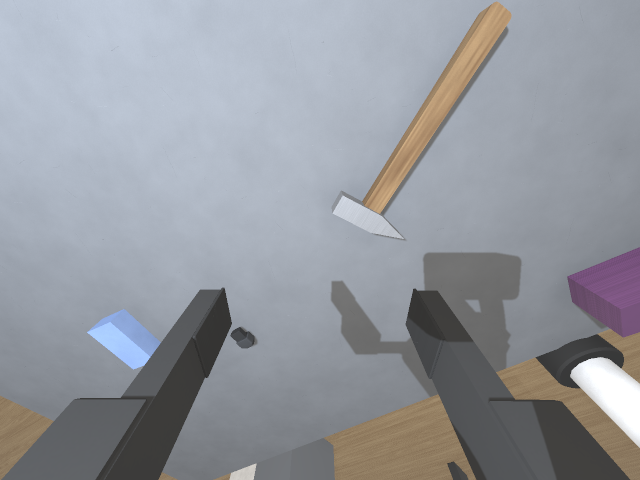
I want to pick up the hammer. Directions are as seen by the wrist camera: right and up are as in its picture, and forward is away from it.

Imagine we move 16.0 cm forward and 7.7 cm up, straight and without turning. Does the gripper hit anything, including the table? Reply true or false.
true

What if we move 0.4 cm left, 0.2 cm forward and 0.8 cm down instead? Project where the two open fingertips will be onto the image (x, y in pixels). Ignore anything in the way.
(222, 320) and (399, 321)

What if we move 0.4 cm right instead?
(237, 306) and (417, 307)

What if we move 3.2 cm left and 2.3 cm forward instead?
(188, 294) and (338, 295)

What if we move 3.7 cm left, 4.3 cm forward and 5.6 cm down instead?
(197, 372) and (328, 373)

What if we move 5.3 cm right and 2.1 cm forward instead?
(335, 295) and (487, 296)

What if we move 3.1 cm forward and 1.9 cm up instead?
(248, 261) and (389, 262)

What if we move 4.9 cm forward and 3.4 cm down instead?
(256, 336) and (382, 336)
